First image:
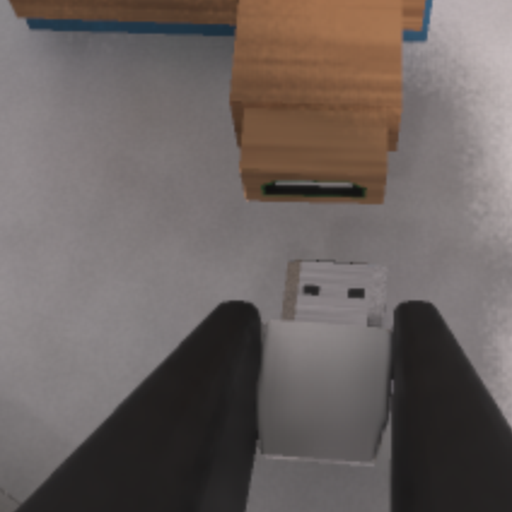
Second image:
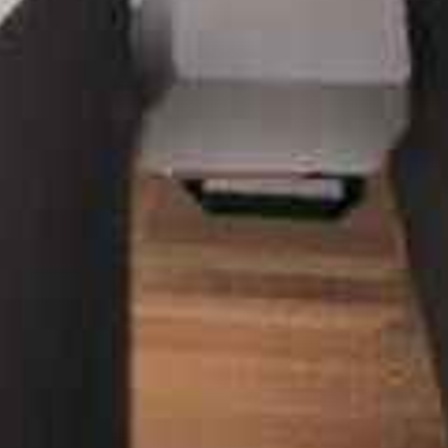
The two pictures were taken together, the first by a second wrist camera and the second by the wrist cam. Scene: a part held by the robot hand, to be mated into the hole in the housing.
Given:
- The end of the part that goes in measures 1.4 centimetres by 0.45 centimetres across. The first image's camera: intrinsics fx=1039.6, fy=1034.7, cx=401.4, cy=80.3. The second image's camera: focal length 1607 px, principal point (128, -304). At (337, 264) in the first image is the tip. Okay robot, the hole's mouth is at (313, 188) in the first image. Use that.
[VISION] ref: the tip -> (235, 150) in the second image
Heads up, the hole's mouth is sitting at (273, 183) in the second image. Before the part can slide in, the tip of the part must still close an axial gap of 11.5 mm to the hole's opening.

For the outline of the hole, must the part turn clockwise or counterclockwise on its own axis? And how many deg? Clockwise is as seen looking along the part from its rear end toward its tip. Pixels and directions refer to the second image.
3° clockwise
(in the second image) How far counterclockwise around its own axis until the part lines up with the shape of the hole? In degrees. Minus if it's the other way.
-3
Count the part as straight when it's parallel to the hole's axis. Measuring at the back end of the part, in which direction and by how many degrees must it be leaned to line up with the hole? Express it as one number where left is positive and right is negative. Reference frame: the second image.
+4°
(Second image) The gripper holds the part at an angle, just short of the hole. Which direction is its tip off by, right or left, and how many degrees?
Left, 4 degrees
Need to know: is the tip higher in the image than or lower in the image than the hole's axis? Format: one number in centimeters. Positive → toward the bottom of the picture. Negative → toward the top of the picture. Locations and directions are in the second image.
0.0
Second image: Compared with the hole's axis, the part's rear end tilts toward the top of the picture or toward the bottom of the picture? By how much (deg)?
6° up
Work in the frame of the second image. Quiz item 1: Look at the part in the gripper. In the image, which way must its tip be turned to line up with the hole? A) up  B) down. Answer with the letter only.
A
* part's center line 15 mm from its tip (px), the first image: (326, 374)
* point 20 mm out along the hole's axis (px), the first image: (307, 323)
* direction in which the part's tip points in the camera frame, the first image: [0.07, -0.91, 0.40]
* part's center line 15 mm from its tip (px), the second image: (264, 83)
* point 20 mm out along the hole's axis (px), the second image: (297, 131)
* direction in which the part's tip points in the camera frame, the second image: [-0.07, 0.54, 0.84]
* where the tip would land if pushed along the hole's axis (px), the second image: (226, 178)
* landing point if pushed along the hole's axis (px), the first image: (340, 189)
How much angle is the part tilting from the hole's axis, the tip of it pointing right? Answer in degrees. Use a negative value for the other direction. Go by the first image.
4
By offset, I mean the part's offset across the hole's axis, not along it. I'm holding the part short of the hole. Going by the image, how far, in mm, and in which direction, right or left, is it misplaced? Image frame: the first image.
4 mm, right
